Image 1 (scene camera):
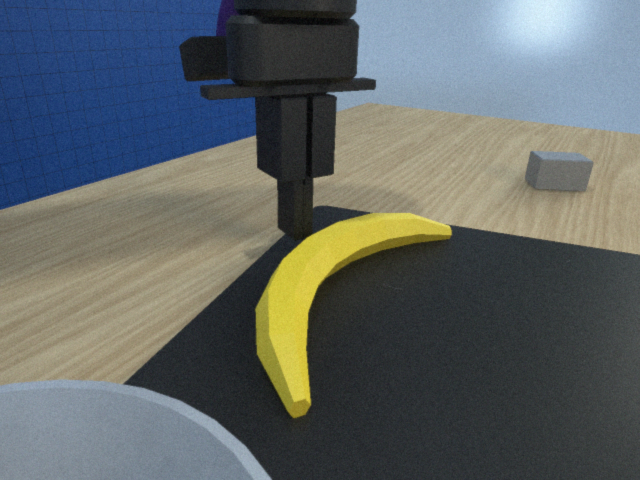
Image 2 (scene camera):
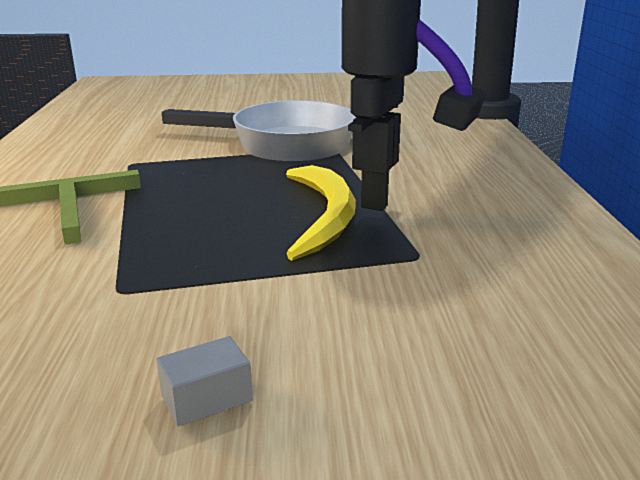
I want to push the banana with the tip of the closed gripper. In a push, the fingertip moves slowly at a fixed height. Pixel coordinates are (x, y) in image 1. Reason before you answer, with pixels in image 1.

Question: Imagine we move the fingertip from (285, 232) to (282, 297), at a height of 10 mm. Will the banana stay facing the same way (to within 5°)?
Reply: Center of mass: (335, 264)
Looking along the push, its line passes 29 mm right of the center of mass.
Pushing on the right turns it counterclockwise.
Answer: No.
